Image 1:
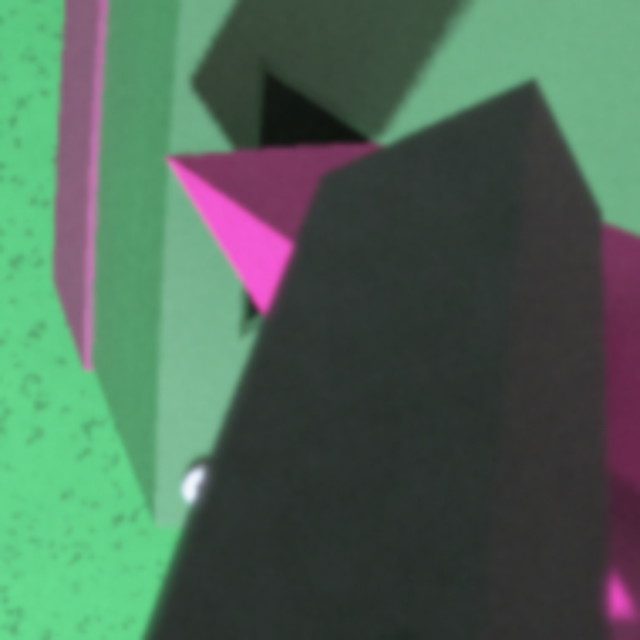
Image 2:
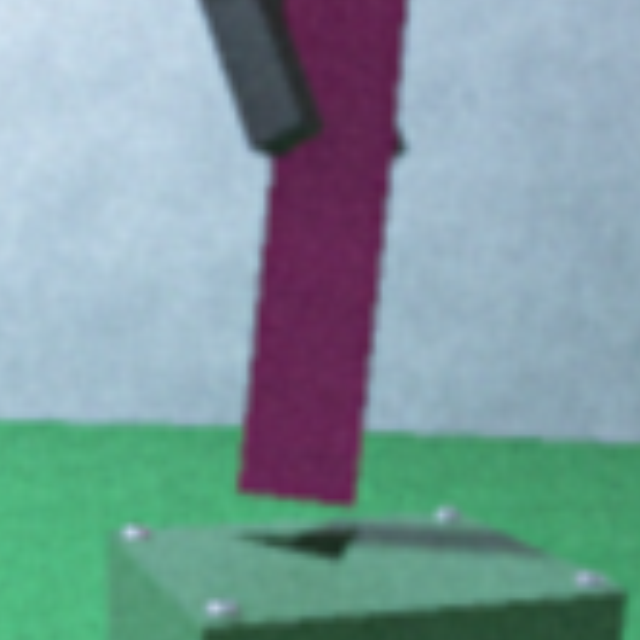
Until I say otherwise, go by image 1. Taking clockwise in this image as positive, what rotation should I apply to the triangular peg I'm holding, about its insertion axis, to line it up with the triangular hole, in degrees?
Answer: +33.9°
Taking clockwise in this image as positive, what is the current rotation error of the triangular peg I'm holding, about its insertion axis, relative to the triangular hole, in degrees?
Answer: -33.9°
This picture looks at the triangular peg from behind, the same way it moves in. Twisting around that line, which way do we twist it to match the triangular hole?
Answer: Clockwise.
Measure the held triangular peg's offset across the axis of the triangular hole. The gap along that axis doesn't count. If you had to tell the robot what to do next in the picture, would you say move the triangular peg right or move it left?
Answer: I'd say move it right.
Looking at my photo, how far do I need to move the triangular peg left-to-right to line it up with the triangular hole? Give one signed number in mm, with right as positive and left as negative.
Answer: +7.1 mm
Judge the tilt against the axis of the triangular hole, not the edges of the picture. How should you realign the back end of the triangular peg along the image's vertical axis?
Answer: Tilt it down
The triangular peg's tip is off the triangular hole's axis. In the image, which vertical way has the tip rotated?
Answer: Down
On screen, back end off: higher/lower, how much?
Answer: Higher, 4.5°
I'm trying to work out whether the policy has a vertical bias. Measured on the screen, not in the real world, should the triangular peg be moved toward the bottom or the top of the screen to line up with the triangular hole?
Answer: Bottom
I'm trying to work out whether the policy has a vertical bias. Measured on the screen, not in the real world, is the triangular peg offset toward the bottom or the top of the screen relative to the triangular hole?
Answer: Top
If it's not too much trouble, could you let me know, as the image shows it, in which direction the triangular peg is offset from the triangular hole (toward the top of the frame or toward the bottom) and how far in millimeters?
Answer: Toward the top of the frame, 1.3 mm
